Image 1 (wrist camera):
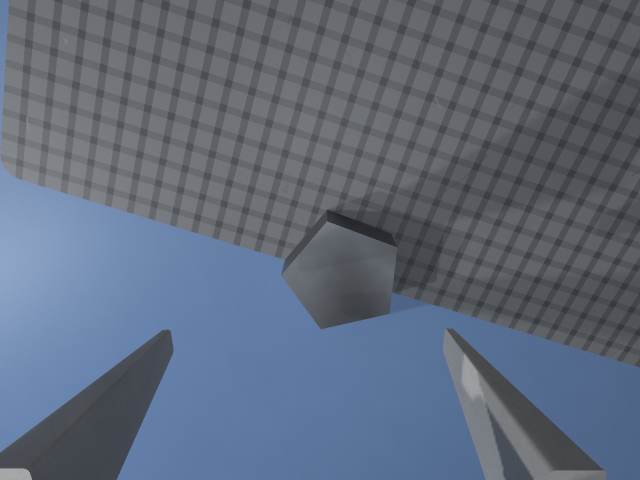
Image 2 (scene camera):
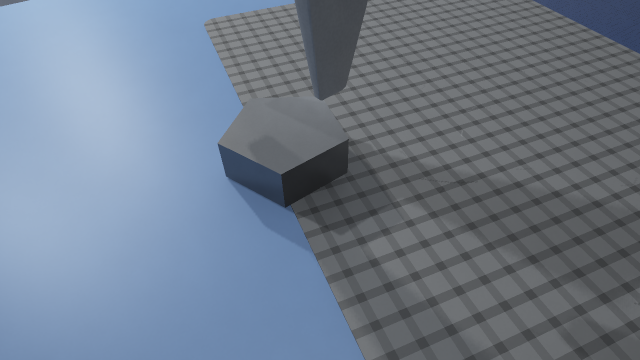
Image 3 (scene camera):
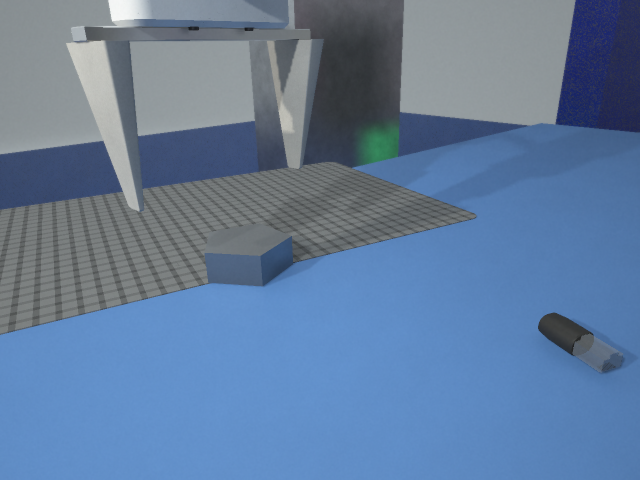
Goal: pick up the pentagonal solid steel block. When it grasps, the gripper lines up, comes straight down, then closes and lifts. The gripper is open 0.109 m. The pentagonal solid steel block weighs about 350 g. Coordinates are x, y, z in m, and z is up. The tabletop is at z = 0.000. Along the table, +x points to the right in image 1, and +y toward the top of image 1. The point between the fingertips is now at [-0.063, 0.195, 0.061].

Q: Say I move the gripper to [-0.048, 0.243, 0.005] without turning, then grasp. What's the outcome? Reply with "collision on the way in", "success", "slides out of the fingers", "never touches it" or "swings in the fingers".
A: never touches it
